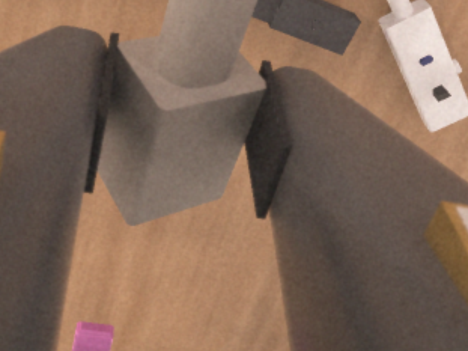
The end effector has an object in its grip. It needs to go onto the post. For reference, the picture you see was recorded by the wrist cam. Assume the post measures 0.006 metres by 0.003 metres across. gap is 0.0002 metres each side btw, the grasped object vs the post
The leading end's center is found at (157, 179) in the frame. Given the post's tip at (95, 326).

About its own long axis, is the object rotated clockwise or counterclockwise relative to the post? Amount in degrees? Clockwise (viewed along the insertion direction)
counterclockwise, 31 degrees
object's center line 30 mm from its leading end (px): (209, 13)
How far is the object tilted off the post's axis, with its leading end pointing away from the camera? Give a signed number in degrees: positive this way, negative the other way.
13
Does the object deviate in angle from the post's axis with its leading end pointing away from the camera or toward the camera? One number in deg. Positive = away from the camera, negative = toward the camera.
13
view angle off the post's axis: 43 degrees
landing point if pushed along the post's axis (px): (124, 319)
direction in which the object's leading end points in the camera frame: [-0.24, 0.75, 0.62]
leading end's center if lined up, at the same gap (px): (126, 184)
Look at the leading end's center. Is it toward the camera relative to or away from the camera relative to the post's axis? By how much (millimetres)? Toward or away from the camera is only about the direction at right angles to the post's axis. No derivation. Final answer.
away, 2.8 mm
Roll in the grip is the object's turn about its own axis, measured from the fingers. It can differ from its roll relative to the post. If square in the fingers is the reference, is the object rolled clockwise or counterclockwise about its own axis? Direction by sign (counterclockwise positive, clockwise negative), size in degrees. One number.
30
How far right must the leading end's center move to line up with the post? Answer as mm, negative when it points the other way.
-4.2
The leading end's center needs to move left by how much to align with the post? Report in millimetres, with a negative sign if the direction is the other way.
4.2
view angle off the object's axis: 42 degrees
